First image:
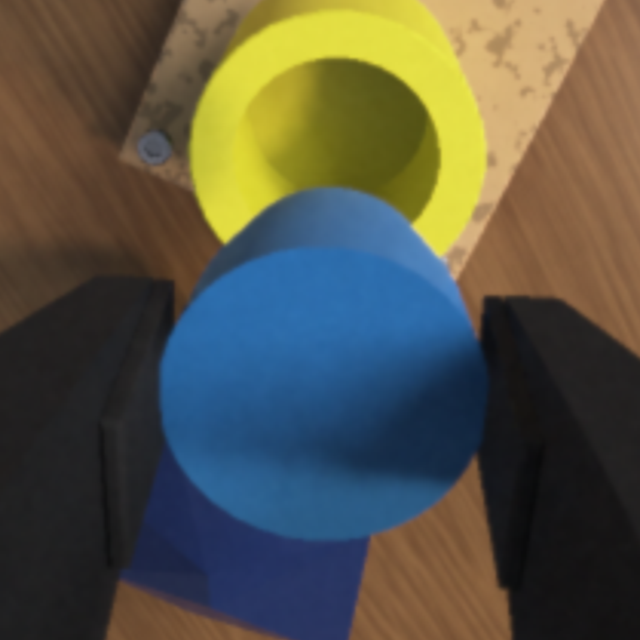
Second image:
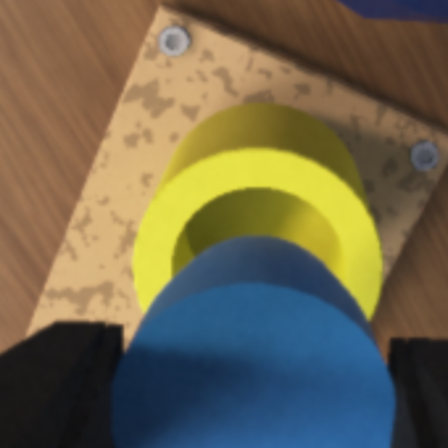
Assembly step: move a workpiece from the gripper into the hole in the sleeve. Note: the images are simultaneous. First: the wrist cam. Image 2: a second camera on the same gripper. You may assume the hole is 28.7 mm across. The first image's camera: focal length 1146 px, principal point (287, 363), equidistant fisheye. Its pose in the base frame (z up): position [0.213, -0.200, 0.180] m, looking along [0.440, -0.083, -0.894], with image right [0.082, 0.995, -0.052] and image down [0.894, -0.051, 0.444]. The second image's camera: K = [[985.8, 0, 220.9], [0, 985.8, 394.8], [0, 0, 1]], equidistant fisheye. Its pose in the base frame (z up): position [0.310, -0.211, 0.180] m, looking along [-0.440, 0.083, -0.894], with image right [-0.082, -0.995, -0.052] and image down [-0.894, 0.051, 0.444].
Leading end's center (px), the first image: (329, 286)
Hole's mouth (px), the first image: (336, 159)
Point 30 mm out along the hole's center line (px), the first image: (333, 233)
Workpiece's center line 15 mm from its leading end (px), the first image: (326, 344)
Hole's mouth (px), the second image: (258, 271)
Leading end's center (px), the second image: (257, 321)
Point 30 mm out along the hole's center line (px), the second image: (254, 344)
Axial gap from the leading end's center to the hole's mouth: 33.7 mm
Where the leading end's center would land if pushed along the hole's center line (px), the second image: (260, 242)
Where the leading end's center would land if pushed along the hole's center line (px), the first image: (333, 193)

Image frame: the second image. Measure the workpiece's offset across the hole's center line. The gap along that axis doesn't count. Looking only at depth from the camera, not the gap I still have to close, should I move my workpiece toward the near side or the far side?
Toward the far side.

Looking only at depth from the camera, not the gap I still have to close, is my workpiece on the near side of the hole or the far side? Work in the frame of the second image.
It's on the near side.
